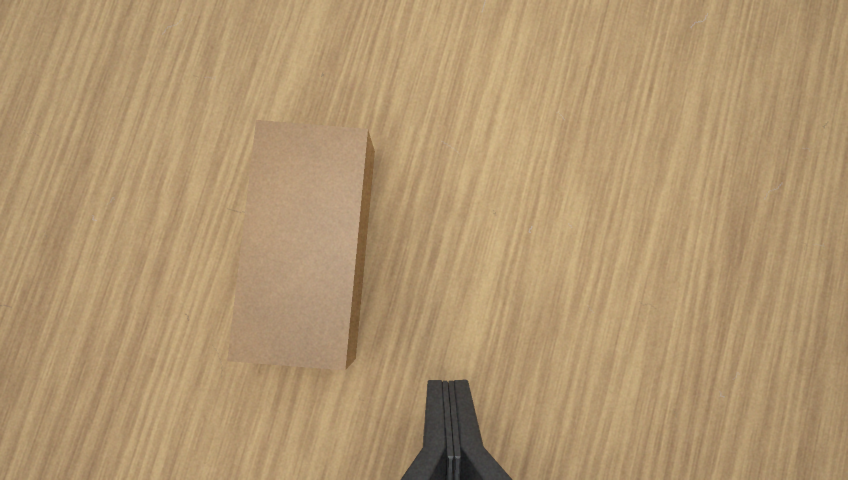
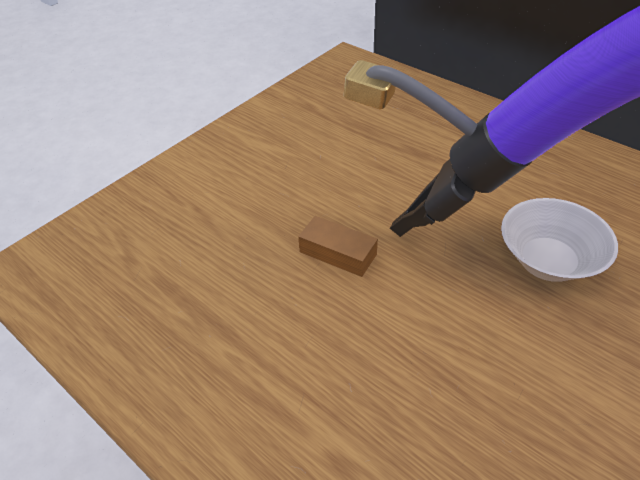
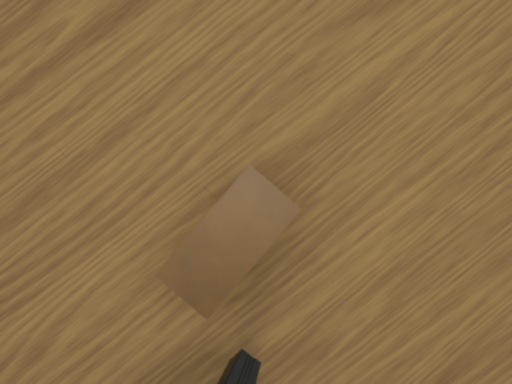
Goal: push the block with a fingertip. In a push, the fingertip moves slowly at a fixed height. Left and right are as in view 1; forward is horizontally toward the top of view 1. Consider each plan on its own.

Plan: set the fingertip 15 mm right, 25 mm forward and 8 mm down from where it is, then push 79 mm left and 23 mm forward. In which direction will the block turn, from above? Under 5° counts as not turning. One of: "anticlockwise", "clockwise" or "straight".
clockwise

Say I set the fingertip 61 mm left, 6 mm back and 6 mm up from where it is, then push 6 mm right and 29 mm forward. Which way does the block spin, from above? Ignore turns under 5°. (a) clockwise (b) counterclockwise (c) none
c

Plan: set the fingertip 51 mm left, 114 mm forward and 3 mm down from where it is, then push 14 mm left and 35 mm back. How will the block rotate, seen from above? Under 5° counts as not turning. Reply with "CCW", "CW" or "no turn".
CCW

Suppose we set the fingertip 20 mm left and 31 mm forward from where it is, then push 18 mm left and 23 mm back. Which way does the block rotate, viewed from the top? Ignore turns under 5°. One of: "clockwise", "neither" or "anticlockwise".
clockwise

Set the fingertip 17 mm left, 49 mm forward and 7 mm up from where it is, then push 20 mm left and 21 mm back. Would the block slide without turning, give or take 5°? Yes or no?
No

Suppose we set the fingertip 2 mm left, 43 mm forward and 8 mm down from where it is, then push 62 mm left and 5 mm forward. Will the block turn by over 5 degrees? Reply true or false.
true

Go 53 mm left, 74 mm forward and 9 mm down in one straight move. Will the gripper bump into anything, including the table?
Yes

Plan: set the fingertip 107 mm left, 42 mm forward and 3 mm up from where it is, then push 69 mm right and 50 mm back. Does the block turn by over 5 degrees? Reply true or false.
true

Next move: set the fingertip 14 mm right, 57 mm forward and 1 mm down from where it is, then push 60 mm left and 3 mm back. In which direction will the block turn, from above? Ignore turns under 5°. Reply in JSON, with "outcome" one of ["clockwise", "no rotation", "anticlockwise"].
{"outcome": "no rotation"}
